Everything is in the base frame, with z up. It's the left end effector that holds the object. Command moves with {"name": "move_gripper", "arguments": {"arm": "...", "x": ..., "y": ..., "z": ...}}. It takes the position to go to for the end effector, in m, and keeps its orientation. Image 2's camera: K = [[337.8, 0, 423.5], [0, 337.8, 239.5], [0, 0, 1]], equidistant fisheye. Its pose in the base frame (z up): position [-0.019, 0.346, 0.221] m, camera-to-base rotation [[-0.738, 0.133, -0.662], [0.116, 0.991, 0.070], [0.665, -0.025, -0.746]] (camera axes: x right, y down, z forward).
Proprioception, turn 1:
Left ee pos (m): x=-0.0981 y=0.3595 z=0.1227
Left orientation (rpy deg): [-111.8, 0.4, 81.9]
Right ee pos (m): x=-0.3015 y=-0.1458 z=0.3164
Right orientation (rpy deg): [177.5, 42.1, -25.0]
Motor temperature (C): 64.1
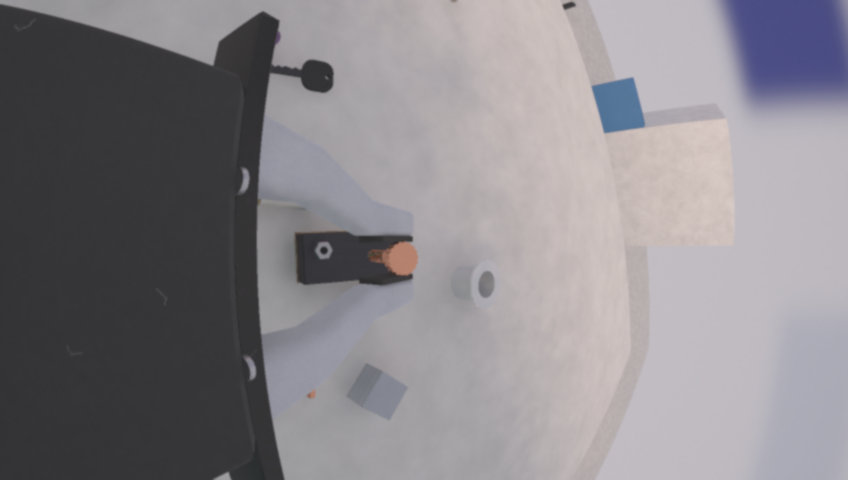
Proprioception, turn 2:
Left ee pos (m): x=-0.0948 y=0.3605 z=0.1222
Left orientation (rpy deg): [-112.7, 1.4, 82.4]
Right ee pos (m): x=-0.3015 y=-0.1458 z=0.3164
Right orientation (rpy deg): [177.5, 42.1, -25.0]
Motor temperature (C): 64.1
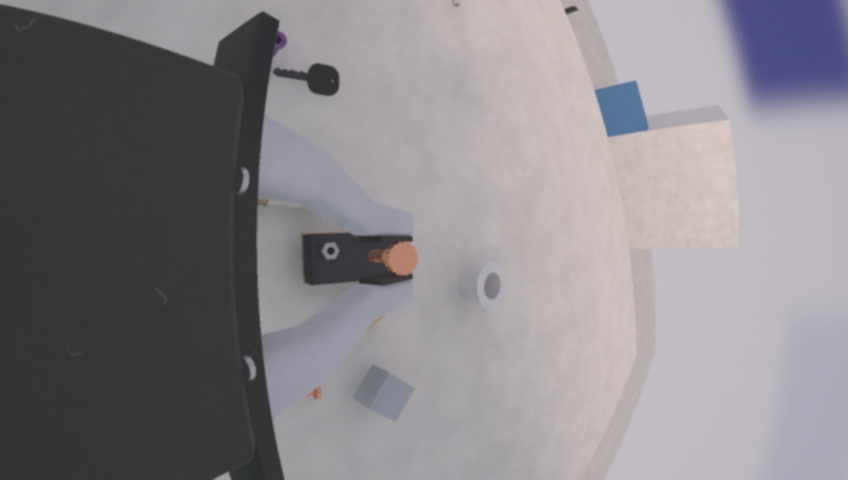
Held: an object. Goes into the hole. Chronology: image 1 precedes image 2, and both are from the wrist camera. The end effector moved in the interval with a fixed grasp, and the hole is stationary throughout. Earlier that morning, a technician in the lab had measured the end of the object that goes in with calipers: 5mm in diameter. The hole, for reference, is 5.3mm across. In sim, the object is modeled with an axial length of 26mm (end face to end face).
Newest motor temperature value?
64.1 C
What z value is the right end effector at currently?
0.3164 m
